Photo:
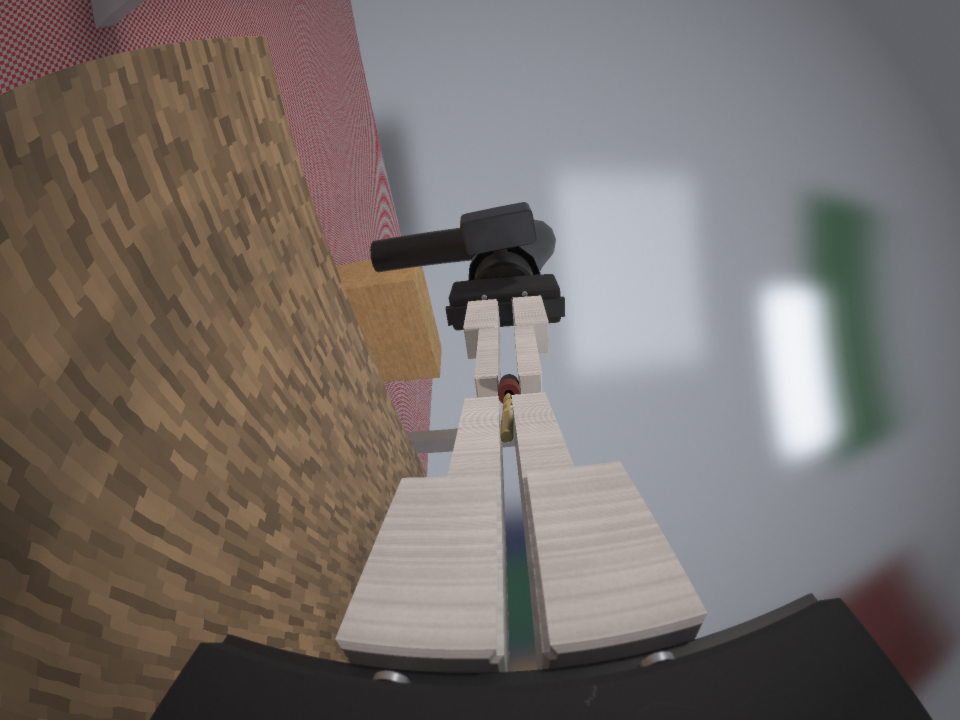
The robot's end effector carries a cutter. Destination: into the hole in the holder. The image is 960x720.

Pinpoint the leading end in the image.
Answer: (508, 397)

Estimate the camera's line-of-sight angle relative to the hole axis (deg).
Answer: 14 degrees

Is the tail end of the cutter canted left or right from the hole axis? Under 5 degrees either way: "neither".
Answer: neither

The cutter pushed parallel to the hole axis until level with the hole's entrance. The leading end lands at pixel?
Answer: (508, 393)

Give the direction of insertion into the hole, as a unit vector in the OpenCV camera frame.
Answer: [0.08, -0.14, 0.99]

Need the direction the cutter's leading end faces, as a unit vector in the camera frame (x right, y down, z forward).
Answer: [0.09, -0.14, 0.99]

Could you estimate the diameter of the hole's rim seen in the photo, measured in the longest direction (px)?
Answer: 10 px

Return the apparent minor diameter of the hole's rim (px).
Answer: 10 px

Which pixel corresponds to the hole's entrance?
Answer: (508, 394)

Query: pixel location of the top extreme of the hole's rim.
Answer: (508, 389)

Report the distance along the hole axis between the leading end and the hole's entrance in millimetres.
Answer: Unclear when looking along the axis: roughly 0 to 17 mm. A side view would settle it.

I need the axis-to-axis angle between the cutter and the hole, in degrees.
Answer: 0 degrees
